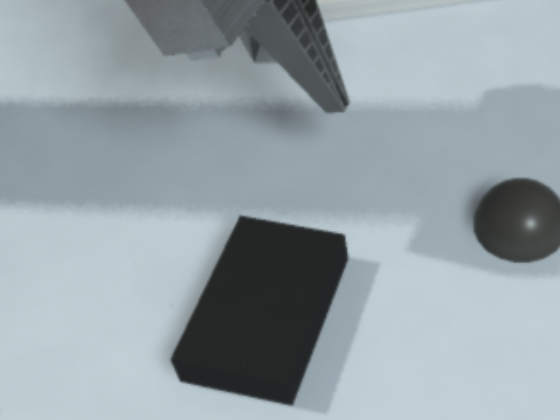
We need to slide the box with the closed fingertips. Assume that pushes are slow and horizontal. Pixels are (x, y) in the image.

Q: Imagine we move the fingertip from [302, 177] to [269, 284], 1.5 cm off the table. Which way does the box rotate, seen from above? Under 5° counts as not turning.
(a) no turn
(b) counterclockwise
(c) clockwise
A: a
